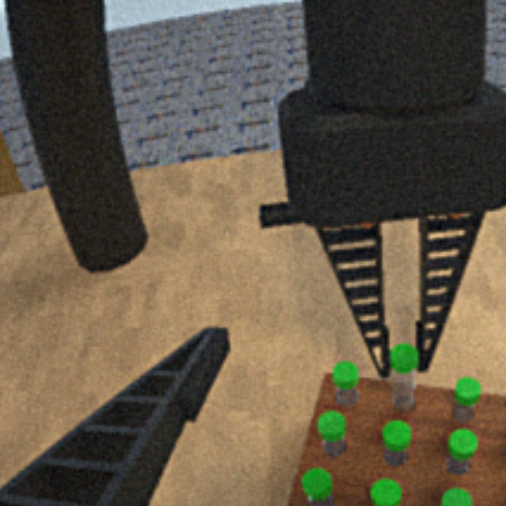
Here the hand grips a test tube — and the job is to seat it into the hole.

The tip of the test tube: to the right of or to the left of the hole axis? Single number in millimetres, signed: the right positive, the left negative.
-1.0
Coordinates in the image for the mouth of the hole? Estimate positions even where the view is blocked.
(404, 405)
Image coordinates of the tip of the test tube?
(403, 401)
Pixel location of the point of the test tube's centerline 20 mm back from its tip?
(403, 380)
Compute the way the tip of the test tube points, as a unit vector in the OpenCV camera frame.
[0.03, 0.66, 0.75]
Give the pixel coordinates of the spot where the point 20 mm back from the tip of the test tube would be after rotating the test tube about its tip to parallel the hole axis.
(404, 380)
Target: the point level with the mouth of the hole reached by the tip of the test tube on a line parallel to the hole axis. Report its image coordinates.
(403, 406)
